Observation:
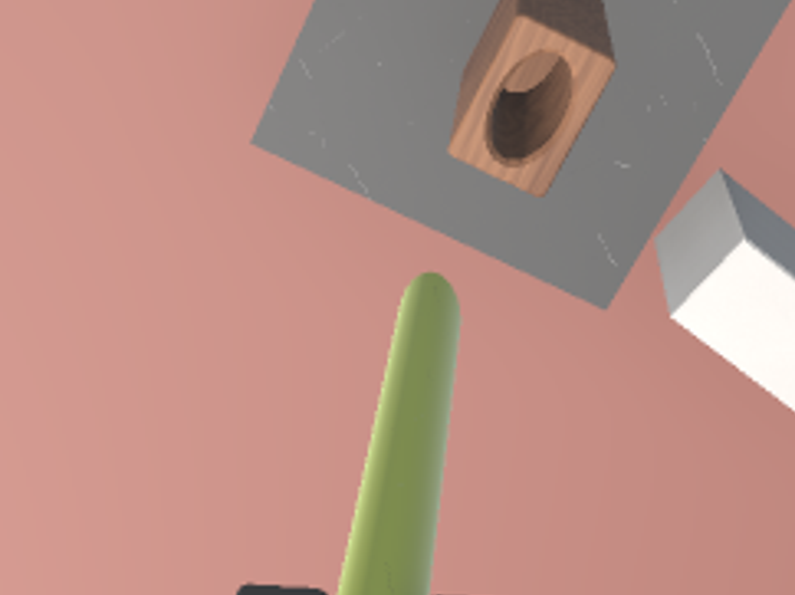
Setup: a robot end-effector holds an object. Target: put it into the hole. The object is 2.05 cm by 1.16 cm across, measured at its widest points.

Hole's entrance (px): (531, 108)
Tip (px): (429, 322)
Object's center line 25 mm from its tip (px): (418, 389)
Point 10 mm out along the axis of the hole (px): (530, 126)
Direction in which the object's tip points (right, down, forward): [0.02, -0.39, 0.92]
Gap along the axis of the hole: 1.1 mm
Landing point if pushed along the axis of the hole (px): (429, 320)

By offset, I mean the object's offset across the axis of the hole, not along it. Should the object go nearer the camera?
Yes

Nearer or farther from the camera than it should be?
farther

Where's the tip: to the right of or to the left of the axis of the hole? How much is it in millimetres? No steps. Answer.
Left, 13.9 mm

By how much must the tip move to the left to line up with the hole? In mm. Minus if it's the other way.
-13.9

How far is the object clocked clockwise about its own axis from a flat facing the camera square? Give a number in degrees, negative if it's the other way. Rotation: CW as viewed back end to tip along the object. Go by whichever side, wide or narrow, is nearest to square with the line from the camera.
-6

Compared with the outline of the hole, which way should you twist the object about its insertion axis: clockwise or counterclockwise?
Twist it clockwise.

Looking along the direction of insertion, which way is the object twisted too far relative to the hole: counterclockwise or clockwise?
counterclockwise
